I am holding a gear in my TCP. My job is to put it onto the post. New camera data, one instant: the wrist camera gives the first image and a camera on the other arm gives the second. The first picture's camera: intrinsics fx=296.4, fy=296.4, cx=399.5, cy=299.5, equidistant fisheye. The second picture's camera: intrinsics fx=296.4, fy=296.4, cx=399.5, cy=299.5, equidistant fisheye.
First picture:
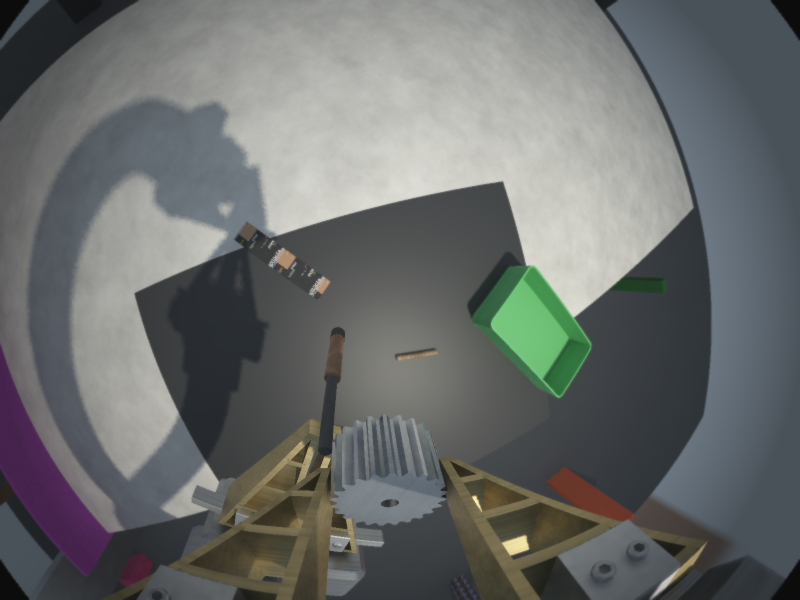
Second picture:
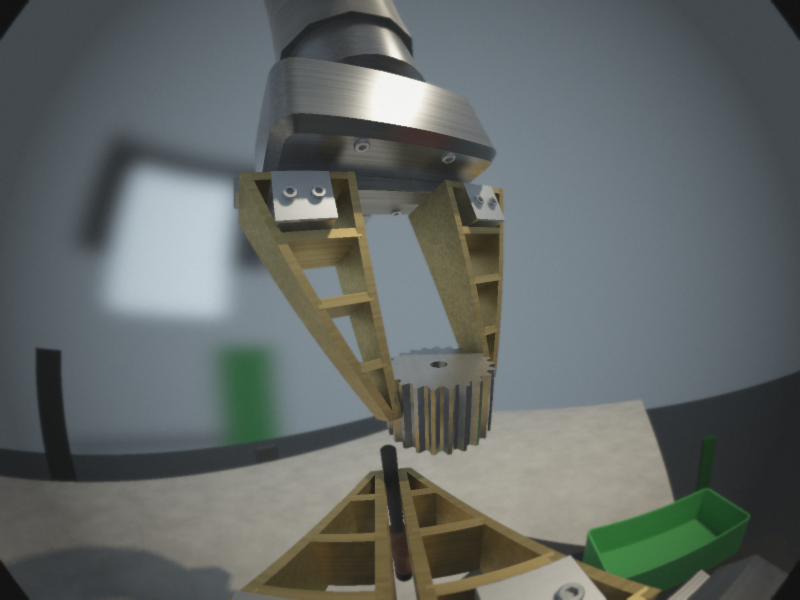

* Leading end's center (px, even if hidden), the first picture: [383, 448]
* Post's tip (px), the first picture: [324, 452]
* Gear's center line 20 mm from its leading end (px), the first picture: [388, 496]
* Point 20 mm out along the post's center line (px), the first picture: [321, 499]
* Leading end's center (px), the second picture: [439, 423]
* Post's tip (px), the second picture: [388, 448]
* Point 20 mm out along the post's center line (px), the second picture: [382, 393]
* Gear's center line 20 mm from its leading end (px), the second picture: [439, 371]
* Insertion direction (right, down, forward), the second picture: [0.07, 0.98, 0.17]
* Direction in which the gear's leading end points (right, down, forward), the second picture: [0.06, 0.99, 0.16]
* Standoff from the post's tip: 0.4 mm
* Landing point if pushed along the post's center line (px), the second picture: [439, 424]
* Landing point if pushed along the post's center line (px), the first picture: [383, 448]

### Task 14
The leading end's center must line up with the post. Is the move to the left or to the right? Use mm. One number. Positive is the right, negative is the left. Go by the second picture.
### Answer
-17.3

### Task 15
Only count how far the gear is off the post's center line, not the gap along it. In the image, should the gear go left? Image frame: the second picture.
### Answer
Yes

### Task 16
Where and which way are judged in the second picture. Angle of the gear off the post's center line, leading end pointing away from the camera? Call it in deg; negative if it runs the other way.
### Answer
0

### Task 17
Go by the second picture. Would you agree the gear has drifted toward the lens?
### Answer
No

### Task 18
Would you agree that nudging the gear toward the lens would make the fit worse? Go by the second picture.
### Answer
No

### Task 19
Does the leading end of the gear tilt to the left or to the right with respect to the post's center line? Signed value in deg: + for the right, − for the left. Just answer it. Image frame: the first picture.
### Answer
-1
